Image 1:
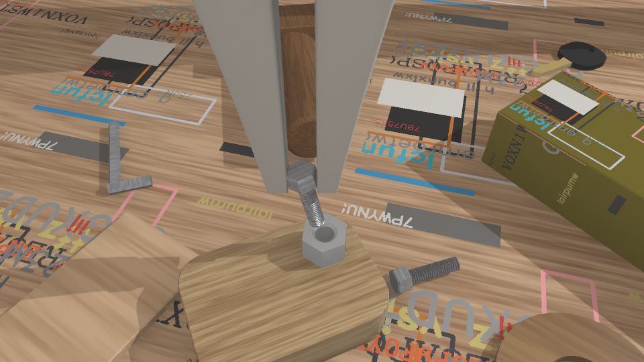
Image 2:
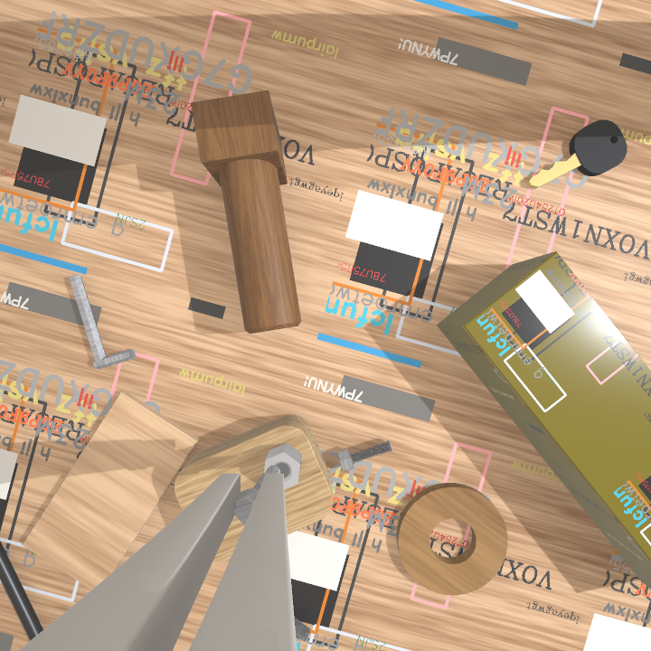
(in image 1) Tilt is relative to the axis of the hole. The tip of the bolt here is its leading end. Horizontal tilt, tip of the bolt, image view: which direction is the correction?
Left
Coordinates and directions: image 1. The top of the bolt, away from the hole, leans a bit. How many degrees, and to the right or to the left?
11° to the left
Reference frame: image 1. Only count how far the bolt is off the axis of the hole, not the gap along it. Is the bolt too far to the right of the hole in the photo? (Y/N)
N
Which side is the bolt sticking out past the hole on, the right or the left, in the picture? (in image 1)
left
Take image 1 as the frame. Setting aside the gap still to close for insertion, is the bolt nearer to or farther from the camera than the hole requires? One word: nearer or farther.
farther
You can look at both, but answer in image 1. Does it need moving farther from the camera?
No.
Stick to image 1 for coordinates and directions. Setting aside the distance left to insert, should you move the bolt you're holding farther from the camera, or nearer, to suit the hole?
Nearer
